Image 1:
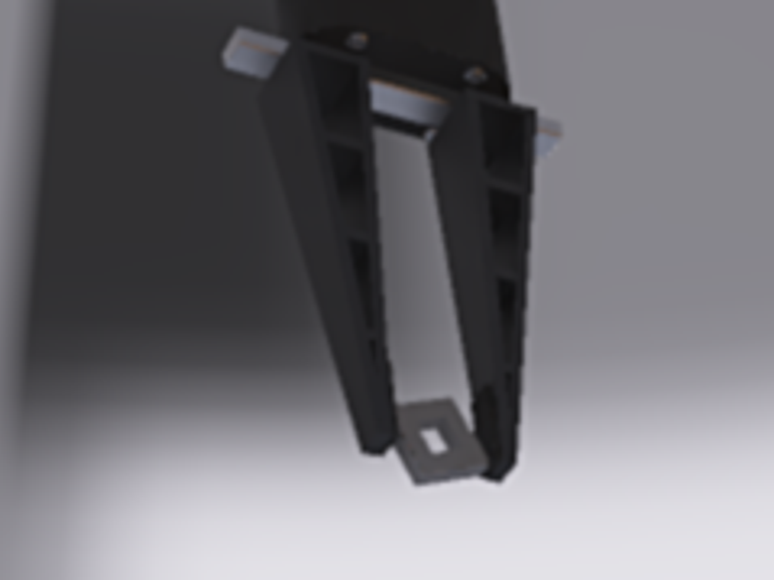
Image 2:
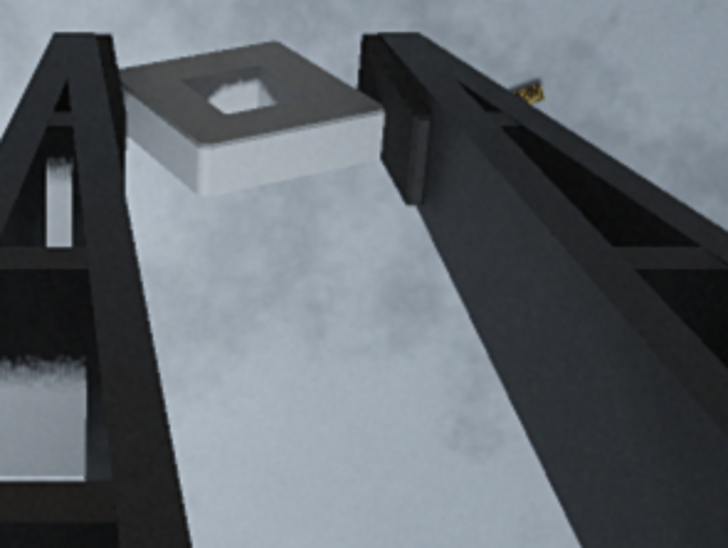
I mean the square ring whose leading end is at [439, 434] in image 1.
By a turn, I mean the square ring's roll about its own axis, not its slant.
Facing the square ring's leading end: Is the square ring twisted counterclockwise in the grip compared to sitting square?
Yes

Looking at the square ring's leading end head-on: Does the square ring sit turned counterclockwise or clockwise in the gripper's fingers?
Counterclockwise

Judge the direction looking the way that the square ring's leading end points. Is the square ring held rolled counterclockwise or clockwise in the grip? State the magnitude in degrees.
Clockwise, 23°

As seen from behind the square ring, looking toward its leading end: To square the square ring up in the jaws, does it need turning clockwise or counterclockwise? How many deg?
Counterclockwise, 23°
